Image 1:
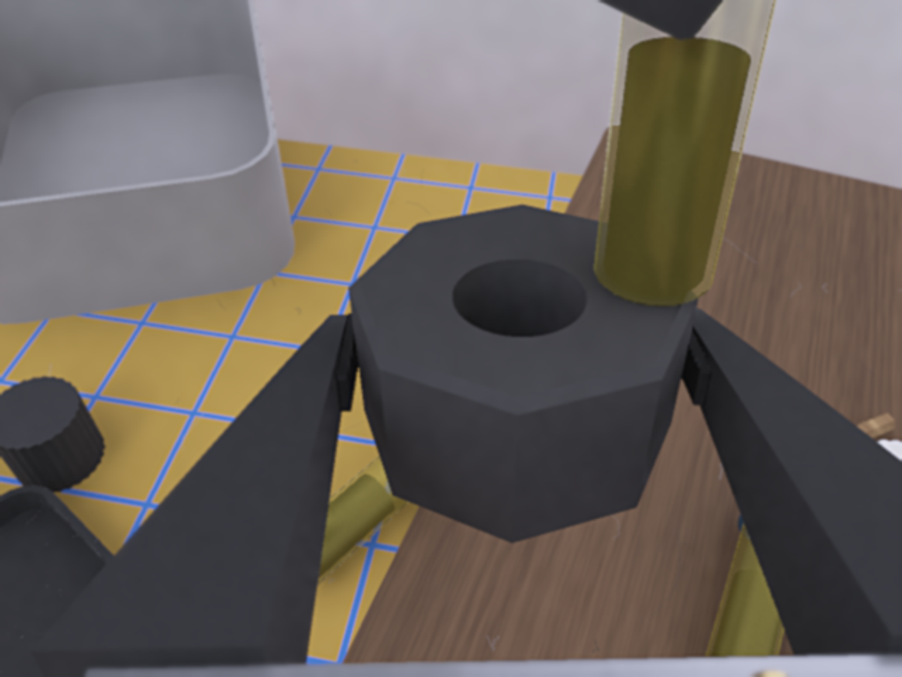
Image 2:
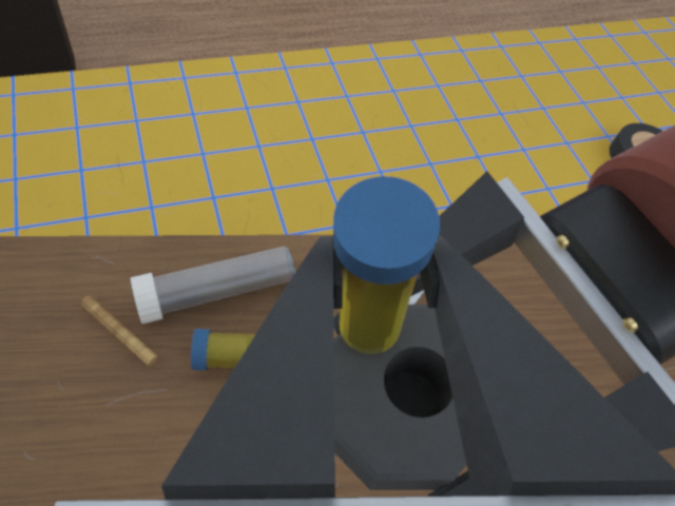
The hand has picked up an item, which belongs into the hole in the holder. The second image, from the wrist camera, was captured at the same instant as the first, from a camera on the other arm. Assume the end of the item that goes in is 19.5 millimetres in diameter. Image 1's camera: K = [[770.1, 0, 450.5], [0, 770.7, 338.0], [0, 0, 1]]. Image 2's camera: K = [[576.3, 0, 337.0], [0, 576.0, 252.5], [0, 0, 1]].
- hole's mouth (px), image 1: (519, 295)
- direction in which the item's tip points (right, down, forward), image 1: [0.02, 0.78, 0.62]
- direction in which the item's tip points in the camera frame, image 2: [0.00, 0.46, 0.89]
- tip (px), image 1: (651, 275)
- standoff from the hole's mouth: 0.1 mm
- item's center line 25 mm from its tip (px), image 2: (374, 295)
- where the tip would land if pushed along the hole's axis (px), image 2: (370, 326)
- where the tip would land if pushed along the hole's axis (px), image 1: (651, 276)

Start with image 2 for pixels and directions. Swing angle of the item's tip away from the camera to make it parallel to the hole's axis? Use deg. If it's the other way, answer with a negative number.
0

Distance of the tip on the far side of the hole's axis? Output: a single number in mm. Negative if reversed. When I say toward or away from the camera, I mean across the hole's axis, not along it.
12.3
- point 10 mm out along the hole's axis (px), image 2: (424, 372)
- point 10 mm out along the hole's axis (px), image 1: (521, 243)
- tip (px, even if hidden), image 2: (370, 325)
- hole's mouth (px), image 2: (419, 381)

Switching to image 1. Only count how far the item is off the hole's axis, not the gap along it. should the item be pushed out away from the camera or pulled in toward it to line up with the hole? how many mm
pulled in toward the camera, 9.1 mm

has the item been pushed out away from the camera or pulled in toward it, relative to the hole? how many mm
pushed out away from the camera, 9.1 mm
